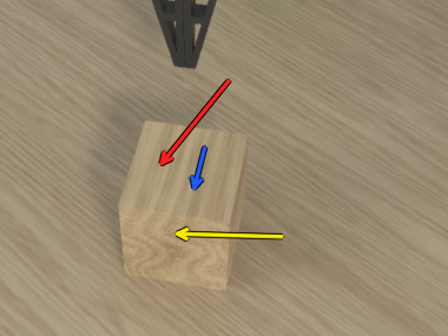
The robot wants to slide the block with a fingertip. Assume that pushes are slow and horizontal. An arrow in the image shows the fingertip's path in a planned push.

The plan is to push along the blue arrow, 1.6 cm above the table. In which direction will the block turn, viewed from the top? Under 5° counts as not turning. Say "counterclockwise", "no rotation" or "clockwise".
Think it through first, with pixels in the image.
The push goes from (204, 147) to (194, 187).
In the image, it goes mostly down.
The center of mass is at (185, 205). Projected to the push's height, it's at (185, 216).
The push's line passes through the center of mass.
Pushing down, through the center of mass, slides it with almost no turn.
Answer: no rotation
